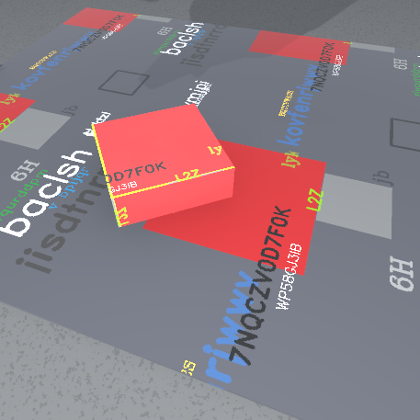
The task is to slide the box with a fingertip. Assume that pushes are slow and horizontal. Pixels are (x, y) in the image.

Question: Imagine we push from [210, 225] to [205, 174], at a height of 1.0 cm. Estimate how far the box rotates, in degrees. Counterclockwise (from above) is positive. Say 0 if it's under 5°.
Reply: 16
